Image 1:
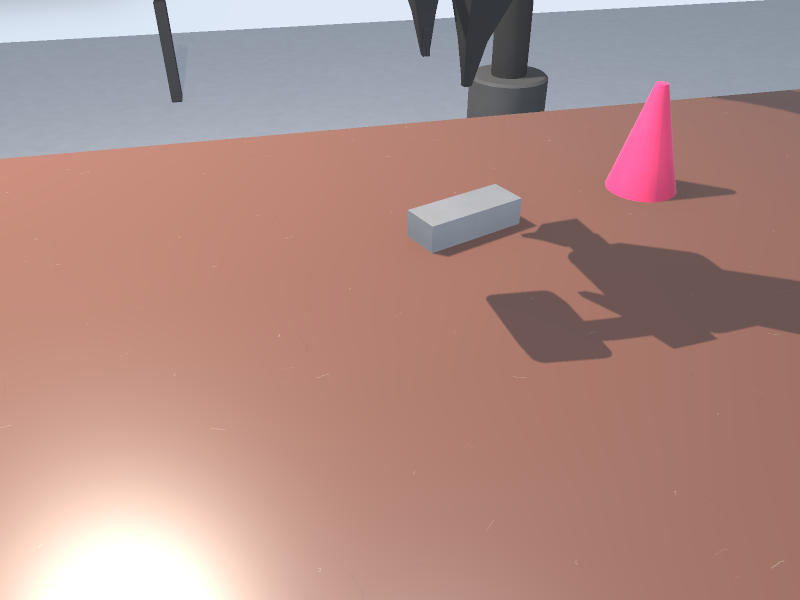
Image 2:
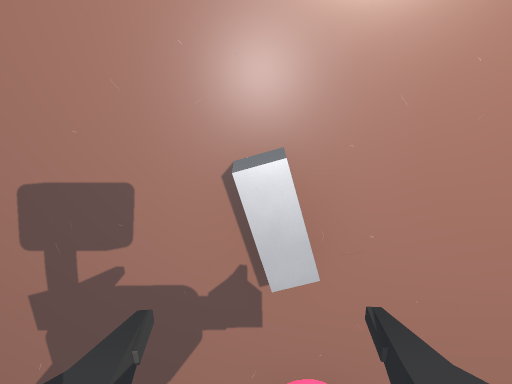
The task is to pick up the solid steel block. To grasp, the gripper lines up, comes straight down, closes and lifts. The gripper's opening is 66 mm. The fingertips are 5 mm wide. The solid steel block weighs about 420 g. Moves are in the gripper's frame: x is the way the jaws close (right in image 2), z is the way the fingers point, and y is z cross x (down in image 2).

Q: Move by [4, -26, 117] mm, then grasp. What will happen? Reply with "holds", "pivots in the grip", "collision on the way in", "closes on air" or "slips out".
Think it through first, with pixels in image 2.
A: Open fingertips: [206, 138] and [323, 136]
Their height above the table: 6 mm
Way in: clear.
Between the pads: nothing. They close 5 mm to the side of it.
Answer: closes on air

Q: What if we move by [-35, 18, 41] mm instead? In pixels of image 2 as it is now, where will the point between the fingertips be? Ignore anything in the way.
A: [177, 285]

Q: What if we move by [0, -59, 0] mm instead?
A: [256, 128]

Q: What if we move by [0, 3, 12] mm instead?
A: [259, 295]

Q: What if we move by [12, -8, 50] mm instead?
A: [286, 219]

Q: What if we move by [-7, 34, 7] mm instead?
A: [241, 375]

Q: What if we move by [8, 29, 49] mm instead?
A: [277, 292]
